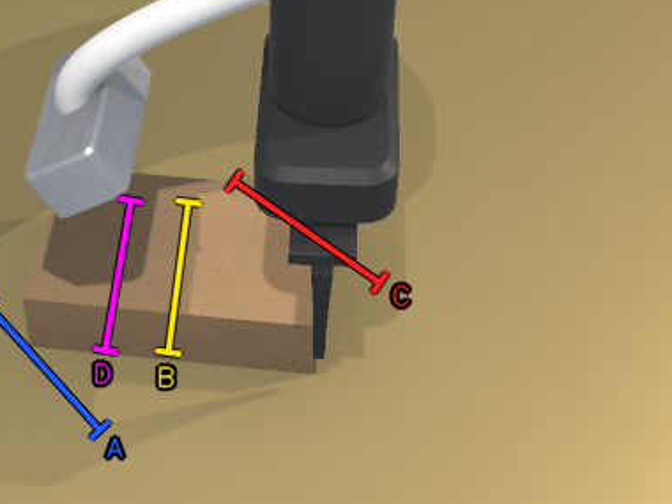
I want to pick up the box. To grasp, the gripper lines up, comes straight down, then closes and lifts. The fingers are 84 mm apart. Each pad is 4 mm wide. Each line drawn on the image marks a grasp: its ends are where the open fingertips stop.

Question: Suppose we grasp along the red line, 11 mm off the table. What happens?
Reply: It slips out as the fingers close.
